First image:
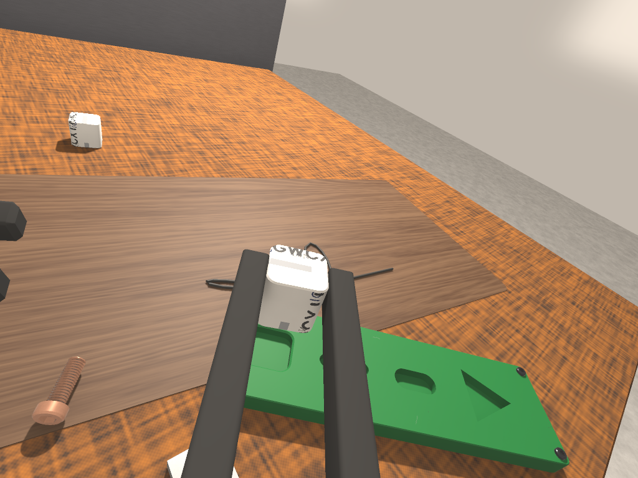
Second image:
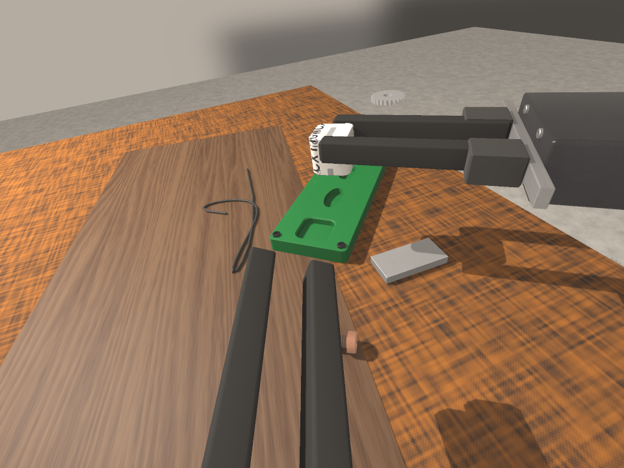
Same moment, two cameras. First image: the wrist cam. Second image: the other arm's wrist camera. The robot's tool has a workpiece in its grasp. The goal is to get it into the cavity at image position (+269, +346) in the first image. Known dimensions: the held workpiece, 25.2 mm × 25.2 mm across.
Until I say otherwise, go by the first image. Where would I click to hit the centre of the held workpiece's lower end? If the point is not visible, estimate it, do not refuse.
(284, 308)
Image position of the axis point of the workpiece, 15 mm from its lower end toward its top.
(292, 284)
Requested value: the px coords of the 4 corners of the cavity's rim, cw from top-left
(252, 323), (293, 334), (288, 372), (241, 361)
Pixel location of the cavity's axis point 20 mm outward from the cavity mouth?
(276, 326)
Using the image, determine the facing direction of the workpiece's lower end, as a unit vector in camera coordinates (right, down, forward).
[-0.28, 0.79, 0.54]
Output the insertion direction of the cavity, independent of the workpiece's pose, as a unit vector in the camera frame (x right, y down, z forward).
[-0.28, 0.77, 0.57]
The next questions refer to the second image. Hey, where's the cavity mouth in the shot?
(315, 228)
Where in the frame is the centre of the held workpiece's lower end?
(335, 166)
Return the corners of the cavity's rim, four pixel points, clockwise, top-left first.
(306, 216), (336, 220), (325, 241), (294, 236)
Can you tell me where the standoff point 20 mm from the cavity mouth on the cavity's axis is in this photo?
(313, 208)
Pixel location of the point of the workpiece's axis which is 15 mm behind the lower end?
(332, 146)
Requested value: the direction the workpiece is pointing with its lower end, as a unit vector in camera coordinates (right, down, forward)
[0.13, 0.78, 0.61]
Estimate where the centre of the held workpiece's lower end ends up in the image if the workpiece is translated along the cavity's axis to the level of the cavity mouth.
(339, 232)
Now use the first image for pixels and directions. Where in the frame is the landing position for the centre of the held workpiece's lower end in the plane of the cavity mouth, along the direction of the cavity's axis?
(260, 377)
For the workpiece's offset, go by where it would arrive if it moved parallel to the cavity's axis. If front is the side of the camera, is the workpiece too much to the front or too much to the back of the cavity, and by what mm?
Too much to the front, 20 mm.
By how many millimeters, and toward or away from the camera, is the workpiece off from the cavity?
20 mm toward the camera.
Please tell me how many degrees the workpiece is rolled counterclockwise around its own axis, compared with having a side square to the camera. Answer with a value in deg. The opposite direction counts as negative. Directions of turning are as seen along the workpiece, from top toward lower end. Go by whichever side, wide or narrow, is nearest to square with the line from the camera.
10
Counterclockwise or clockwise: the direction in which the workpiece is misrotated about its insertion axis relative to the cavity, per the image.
counterclockwise
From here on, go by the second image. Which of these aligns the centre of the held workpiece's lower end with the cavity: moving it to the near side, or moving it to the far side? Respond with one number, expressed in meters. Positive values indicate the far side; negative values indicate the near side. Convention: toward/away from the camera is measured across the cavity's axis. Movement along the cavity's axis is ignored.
0.009
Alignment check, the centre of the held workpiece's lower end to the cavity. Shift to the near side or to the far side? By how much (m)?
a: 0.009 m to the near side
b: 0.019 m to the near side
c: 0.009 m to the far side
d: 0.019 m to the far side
c
